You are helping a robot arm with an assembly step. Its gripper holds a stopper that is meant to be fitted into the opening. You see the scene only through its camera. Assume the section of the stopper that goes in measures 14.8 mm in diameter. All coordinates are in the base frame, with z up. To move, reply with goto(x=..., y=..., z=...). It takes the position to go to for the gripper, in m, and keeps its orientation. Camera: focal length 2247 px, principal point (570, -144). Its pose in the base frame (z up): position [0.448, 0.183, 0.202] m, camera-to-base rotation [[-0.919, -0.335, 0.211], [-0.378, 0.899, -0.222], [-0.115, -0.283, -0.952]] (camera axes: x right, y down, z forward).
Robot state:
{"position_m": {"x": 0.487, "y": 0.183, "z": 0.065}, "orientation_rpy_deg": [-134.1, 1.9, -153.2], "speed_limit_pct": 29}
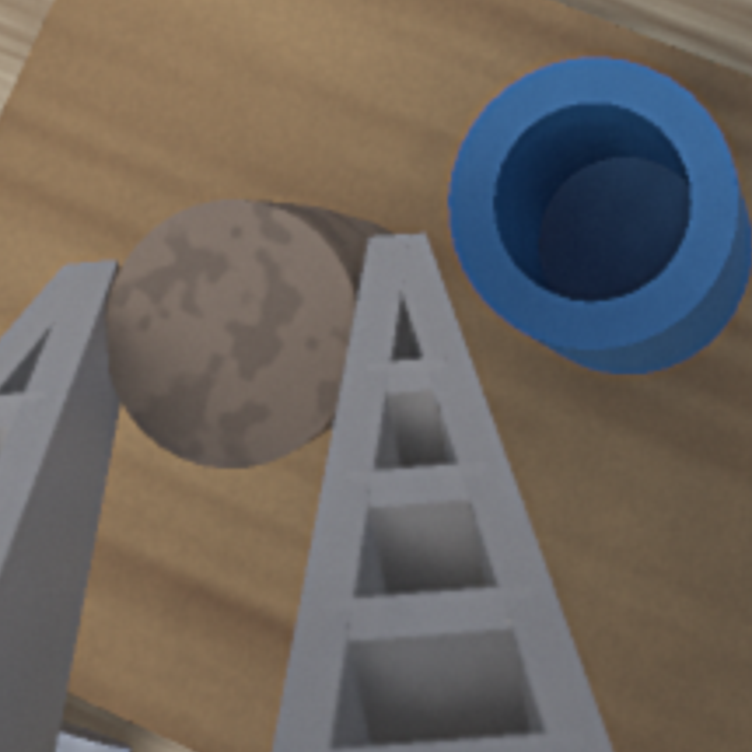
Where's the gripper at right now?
{"x": 0.487, "y": 0.183, "z": 0.065}
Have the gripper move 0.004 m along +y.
goto(x=0.487, y=0.187, z=0.065)
